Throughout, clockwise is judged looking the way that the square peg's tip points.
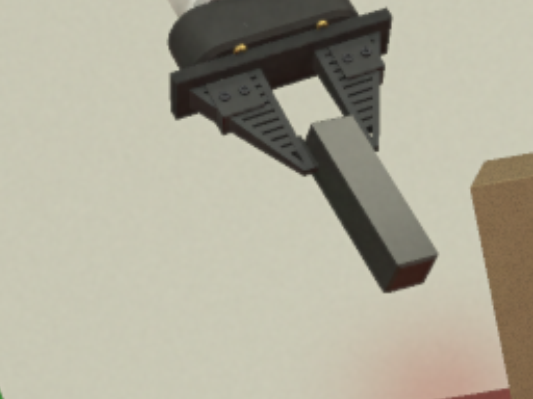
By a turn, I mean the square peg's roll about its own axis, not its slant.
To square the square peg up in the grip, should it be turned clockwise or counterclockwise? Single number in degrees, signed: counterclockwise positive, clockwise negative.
-12.8
